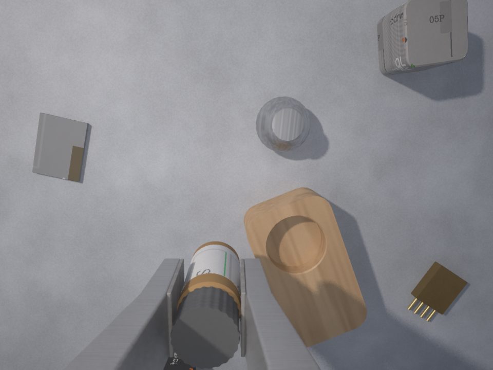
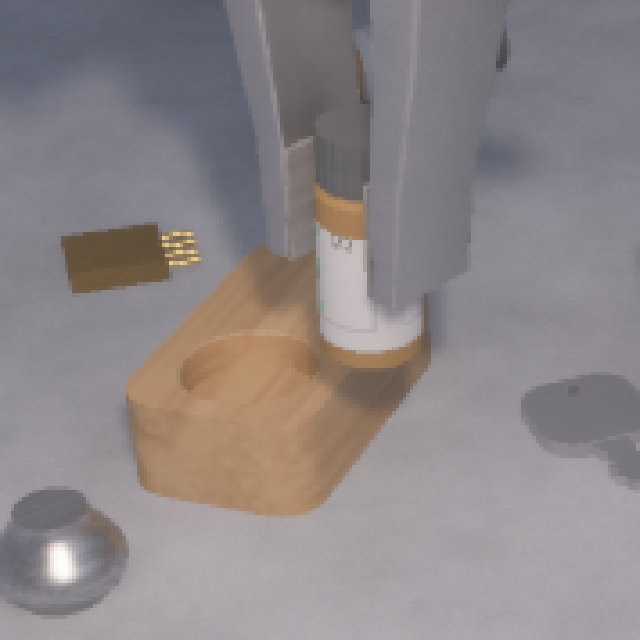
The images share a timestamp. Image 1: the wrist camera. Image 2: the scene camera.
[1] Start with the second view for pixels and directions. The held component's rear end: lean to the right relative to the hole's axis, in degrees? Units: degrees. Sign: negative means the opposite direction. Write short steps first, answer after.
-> Leading end at (372, 349)
50 mm back along its center line: (366, 135)
If it were straight, that would be at (355, 133)
The difference has a component of 10.6 px to the right
At about 5.09 px/mm, that's 10.6 / 5.09 = 2.1 mm
Its rear end leans asin(2.1 / 50) = 2° that way, so its leading end points to the left
=> 2

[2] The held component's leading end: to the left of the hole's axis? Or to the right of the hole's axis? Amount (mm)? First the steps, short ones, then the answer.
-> Leading end at (372, 349), hole at (249, 366)
Gap along the axis ≈ 20.2 mm
Pushed straight in, it lands at (378, 430)
Its miss has a component of 122.0 px to the right
Scale that way ≈ 4.62 px/mm
Offset = 122.0 / 4.62 = 26.4 mm
=> right, 26.4 mm

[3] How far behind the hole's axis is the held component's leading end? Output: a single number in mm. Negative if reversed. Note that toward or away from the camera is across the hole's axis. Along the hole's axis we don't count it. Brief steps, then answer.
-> The second view: leading end at (372, 349), hole at (249, 366)
The first view: leading end at (215, 262), hole at (296, 245)
Let g be the gap along the axis, d the offset away from the second view's camera, and s the offset to the right in the second view
s ≈ 26.4 mm
In the second view it looks 0.8 mm out along the axis: 0.86 g + 0.51 d - 0.01 s = 0.8
In the first view it looks -12.2 mm out along the axis: 0.41 g + 0.87 d + 0.26 s = -12.2
Solving: g = 19.8 mm, d = -31.2 mm
=> -31.2

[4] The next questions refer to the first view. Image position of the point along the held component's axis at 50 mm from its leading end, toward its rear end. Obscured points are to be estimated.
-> (205, 333)

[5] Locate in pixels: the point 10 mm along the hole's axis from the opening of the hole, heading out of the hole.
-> (301, 253)

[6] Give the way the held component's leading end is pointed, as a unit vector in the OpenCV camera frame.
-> [-0.02, -0.20, 0.98]

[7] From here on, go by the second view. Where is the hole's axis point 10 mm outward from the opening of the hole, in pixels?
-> (245, 327)

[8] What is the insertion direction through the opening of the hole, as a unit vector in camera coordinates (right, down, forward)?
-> [0.01, 0.84, 0.54]

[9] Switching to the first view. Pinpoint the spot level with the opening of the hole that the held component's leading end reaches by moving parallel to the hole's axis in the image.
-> (216, 245)

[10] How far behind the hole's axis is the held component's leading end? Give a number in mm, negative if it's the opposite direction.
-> -12.2

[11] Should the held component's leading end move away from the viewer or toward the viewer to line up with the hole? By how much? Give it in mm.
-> away, 12.2 mm
